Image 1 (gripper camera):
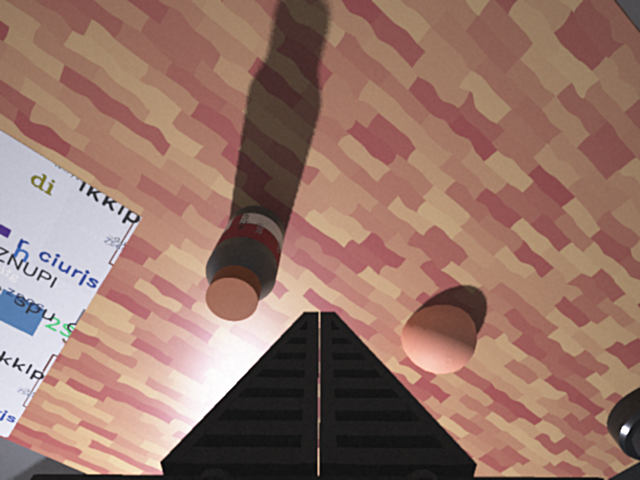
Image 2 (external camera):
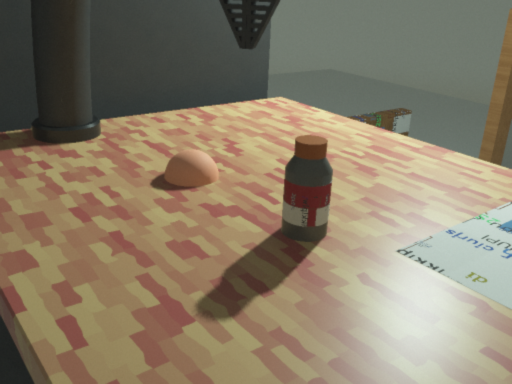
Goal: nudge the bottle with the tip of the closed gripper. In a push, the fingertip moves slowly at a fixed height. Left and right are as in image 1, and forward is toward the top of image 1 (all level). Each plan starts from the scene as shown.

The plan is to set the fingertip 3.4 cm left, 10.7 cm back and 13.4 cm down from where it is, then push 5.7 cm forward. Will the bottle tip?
No

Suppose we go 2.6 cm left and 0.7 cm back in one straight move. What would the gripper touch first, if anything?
Nothing

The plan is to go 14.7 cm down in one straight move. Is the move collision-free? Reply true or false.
true

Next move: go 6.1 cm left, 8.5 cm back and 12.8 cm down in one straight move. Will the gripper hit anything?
Yes

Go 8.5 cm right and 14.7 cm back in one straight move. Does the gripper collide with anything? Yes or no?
No
